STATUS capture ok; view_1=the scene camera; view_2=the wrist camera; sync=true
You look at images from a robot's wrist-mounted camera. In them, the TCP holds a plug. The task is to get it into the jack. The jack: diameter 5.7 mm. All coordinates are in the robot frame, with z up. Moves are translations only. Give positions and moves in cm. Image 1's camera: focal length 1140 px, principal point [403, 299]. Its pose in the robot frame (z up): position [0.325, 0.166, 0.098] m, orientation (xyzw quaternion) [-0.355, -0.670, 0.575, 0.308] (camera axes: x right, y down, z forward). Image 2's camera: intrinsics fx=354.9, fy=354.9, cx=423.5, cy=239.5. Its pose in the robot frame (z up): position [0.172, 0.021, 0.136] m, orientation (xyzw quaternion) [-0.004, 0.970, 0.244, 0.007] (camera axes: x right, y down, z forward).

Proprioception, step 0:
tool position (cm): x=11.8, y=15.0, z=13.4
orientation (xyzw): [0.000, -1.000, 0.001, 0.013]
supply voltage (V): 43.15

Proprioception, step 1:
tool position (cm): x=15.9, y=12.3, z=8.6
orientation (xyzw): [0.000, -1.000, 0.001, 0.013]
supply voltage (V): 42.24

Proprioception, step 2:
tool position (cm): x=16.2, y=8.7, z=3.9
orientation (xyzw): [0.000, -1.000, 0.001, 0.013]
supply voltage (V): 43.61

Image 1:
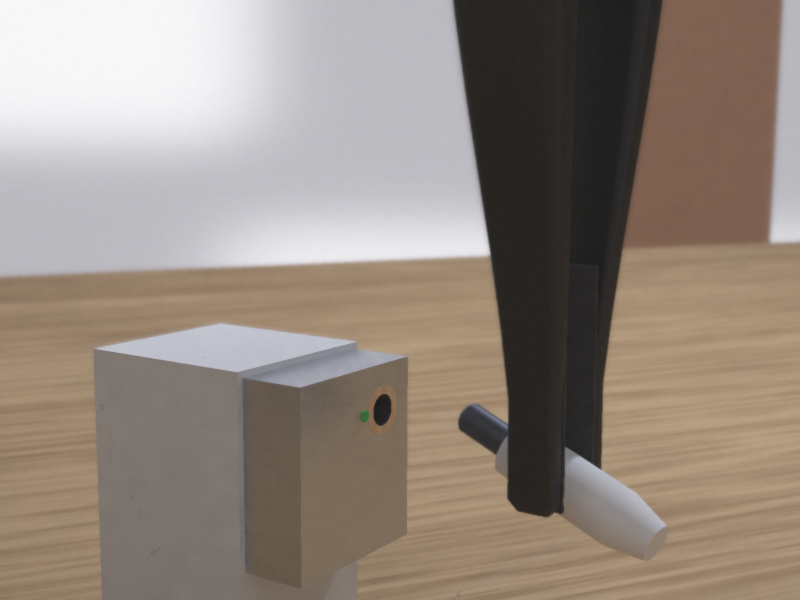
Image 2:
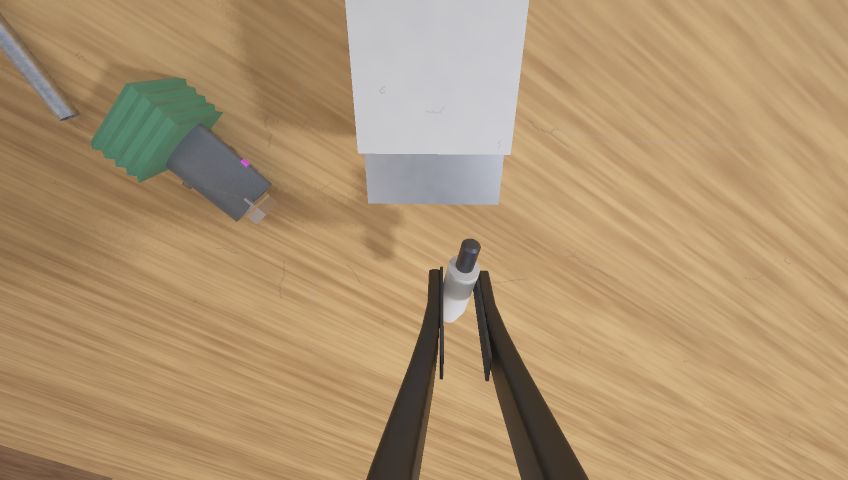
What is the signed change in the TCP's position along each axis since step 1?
x=0.3, y=-3.6, z=-4.7

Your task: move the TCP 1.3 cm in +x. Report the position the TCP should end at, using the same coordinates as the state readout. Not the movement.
x=17.5, y=8.7, z=3.9

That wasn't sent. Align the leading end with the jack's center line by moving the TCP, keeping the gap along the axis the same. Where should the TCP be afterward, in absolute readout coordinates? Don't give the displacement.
x=16.6, y=8.7, z=3.8
